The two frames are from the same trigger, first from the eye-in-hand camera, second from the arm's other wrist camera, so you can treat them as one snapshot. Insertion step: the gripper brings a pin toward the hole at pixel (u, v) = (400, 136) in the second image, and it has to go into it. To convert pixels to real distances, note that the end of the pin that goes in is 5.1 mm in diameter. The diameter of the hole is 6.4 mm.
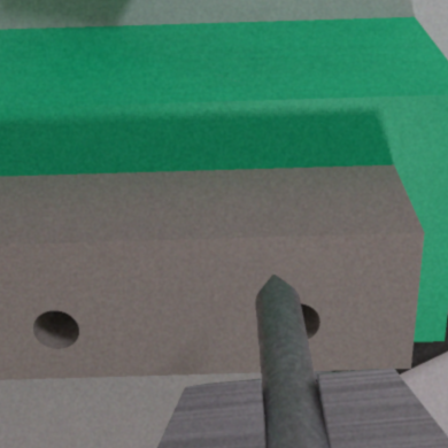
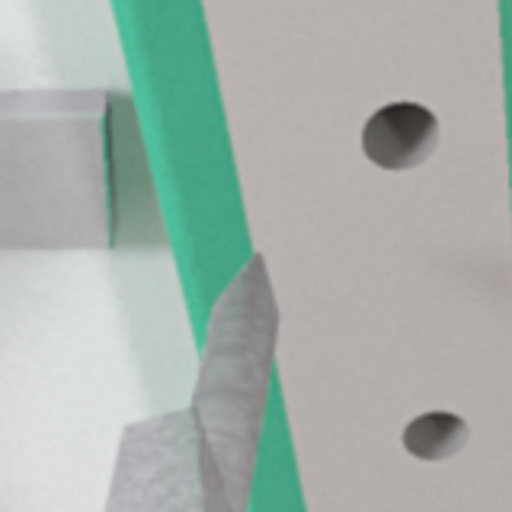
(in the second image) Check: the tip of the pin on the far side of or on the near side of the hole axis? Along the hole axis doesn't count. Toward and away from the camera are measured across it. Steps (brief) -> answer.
The second image: tip at [258, 256], hole at [400, 136]
The first image: tip at [274, 277], hole at [297, 323]
Let g be the gap along the axis, d the offset away from the second image's camera, and s the offset to the right in the second image
s ≈ -12.3 mm
In the second image it looks 6.6 mm out along the axis: 0.5 g + 0.86 d + 0.1 s = 6.6
In the first image it looks -6.0 mm out along the axis: 0.56 g - 0.15 d + 0.82 s = -6.0
Solving: g = 8.4 mm, d = 4.2 mm
Final answer: Far side

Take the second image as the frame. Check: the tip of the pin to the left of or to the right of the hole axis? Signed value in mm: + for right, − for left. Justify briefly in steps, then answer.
Tip at [258, 256], hole at [400, 136]
Gap along the axis ≈ 8.5 mm
Pushed straight in, it lands at [256, 200]
Its miss has a component of 150.6 px left
Scale that way ≈ 12.22 px/mm
Offset = 150.6 / 12.22 = 12.3 mm
Final answer: -12.3

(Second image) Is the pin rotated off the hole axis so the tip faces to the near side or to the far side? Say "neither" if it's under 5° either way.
neither

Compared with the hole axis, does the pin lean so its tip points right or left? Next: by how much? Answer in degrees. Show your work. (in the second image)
Tip at [258, 256]
20 mm back along its center line: [223, 426]
If it were straight, that would be at [264, 420]
The difference has a component of 41.8 px left
At about 14.62 px/mm, that's 41.8 / 14.62 = 2.9 mm
Its back end leans asin(2.9 / 20) = 8° that way, so its tip points right
Final answer: Right, 8°

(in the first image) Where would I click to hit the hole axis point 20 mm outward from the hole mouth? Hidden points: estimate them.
[311, 416]

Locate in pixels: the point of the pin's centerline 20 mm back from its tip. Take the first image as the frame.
[284, 351]

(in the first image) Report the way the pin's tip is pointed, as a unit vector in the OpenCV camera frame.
[0.00, -0.38, 0.93]

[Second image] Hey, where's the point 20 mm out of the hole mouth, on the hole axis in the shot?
[430, 277]

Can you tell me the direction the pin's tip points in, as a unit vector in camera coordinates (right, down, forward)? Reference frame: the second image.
[0.21, -0.64, 0.74]

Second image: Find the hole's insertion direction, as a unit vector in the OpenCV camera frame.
[0.08, -0.62, 0.78]

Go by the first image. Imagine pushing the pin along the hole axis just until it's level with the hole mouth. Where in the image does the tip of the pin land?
[270, 244]
